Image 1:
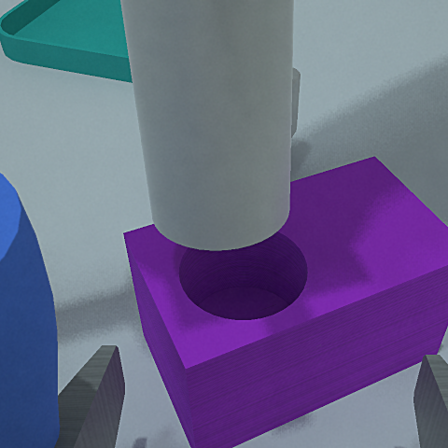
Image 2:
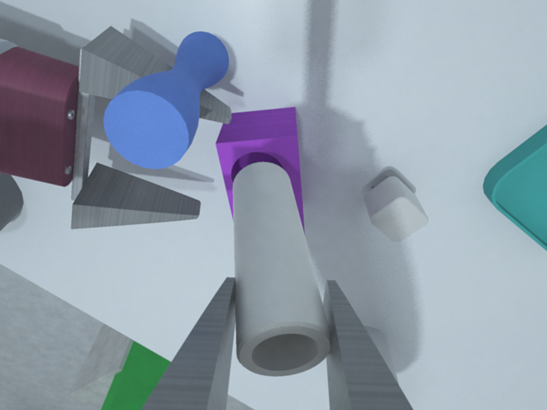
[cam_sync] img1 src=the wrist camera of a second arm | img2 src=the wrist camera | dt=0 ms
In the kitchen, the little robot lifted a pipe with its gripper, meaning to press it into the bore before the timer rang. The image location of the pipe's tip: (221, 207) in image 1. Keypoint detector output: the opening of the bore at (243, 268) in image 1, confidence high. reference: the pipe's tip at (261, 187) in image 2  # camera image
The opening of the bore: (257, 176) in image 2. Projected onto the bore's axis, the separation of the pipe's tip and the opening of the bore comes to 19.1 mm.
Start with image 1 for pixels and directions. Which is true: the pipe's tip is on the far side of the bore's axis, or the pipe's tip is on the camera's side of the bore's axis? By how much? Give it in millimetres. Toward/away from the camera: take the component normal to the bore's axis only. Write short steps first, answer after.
Image 1: leading end at (221, 207), bore at (243, 268)
Image 2: leading end at (261, 187), bore at (257, 176)
Let g be the gap along the axis, d the offset away from image 1's camera, and s the offset to the right in image 1
s ≈ -5.2 mm
In image 1 it looks 14.3 mm out along the axis: 0.67 g + 0.74 d + 0.02 s = 14.3
In image 2 it looks 3.0 mm across the axis (right is positive): 0.99 d - 0.16 s = 3.0
Solving: g = 19.1 mm, d = 2.2 mm
Answer: Far side, 2.2 mm

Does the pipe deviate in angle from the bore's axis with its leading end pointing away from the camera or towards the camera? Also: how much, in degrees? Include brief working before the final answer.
Leading end at (221, 207)
30 mm back along its center line: (213, 88)
If it were straight, that would be at (216, 97)
The difference has a component of 10.4 px away from the camera
At about 2.58 px/mm, that's 10.4 / 2.58 = 4.0 mm
Its back end leans asin(4.0 / 30) = 8° that way, so its leading end points towards the camera
Answer: Towards, 8 degrees
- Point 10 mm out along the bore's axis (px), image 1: (243, 241)
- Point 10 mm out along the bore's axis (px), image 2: (256, 185)
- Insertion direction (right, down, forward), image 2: [0.03, -0.59, 0.81]
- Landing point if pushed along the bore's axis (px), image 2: (263, 170)
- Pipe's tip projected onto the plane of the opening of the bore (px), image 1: (223, 262)
